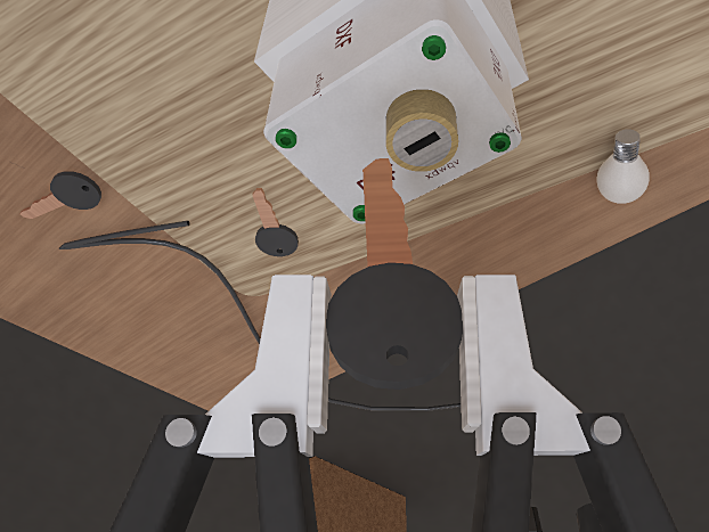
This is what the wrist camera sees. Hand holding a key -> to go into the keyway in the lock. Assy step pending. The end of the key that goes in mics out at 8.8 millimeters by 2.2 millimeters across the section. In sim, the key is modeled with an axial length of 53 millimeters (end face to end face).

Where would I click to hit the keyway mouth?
(422, 143)

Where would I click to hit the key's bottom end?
(382, 162)

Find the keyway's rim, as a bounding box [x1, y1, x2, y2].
[403, 131, 441, 155]

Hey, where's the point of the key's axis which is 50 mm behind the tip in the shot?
(397, 368)

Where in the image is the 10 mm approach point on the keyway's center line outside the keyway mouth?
(423, 169)

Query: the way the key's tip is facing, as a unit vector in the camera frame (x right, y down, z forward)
[-0.07, -0.83, 0.55]

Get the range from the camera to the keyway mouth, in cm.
16.4 cm

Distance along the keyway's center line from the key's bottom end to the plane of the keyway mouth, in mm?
19 mm

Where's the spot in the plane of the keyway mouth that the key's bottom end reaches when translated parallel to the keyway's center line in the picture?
(383, 109)

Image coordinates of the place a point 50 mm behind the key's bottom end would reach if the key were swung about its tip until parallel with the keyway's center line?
(379, 353)

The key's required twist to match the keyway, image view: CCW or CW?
CCW

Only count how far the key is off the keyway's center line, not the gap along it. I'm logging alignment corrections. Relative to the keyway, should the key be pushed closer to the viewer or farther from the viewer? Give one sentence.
It should be pushed farther from the viewer.

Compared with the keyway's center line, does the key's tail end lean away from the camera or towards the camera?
Away

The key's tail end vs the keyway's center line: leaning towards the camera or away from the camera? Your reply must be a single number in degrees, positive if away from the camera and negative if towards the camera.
6
